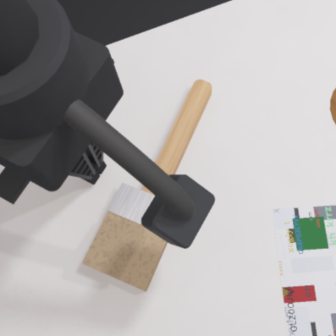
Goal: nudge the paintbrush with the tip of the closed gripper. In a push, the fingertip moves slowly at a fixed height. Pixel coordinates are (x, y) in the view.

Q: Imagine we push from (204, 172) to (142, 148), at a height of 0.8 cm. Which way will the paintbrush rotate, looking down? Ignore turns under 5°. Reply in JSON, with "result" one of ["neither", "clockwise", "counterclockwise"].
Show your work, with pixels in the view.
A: In the view, it goes mostly left.
The center of mass is at (152, 195).
The push's line passes above the center of mass.
Pushing left, above the center of mass, turns it counterclockwise.
Answer: {"result": "counterclockwise"}
